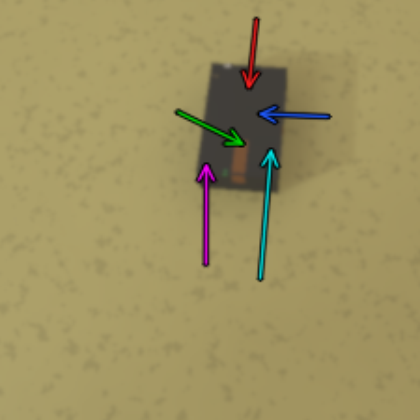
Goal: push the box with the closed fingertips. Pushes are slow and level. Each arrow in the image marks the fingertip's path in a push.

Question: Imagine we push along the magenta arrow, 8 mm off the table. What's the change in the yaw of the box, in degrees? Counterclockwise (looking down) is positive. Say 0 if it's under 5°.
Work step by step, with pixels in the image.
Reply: The push goes from [205, 264] to [206, 165].
In the image, it goes mostly up.
The center of mass is at [244, 126].
The push's line passes left of the center of mass.
Pushing up, left of the center of mass, turns it clockwise.
Answer: -7
